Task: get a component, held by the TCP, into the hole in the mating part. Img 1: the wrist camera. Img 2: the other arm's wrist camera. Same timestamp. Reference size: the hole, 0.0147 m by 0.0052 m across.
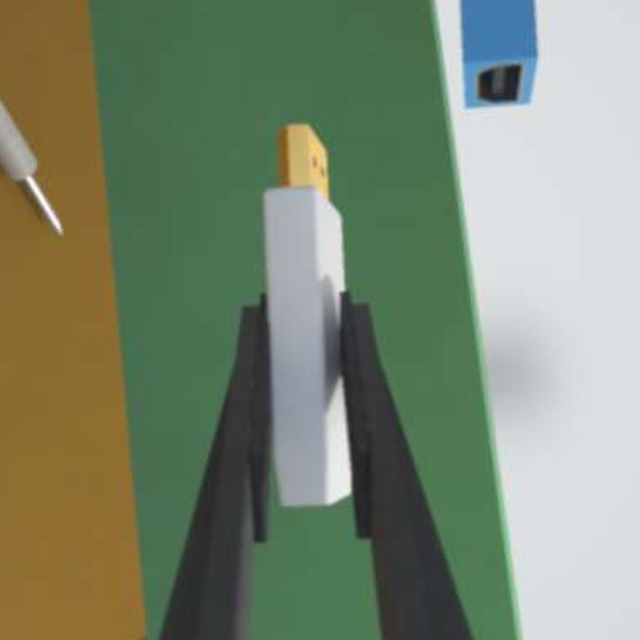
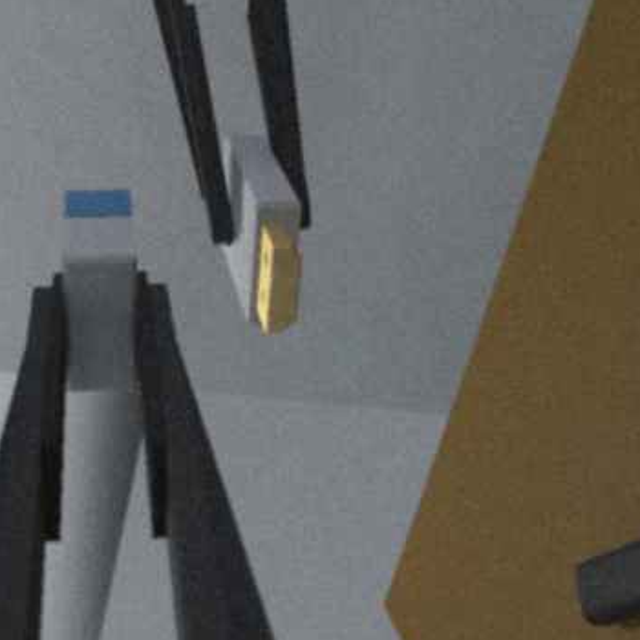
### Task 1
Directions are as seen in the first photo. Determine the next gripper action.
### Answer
Move the component 26.5 mm right and 9.7 mm towards the camera. Then push it straight in.
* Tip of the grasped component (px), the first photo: (301, 138)
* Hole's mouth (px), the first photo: (498, 84)
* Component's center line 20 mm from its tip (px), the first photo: (307, 281)
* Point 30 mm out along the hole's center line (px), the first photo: (511, 318)
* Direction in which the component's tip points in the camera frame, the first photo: [-0.05, -0.99, 0.10]
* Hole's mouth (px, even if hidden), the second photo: (99, 251)
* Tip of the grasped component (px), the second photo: (284, 290)
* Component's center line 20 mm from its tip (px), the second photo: (263, 240)
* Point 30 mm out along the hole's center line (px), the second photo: (97, 182)
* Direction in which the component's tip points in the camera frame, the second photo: [0.05, 0.43, -0.90]
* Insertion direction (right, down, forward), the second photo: [0.04, 0.43, -0.90]
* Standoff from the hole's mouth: 2.8 mm
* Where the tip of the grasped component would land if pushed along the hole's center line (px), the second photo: (287, 298)
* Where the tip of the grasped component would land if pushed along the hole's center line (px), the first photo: (300, 118)
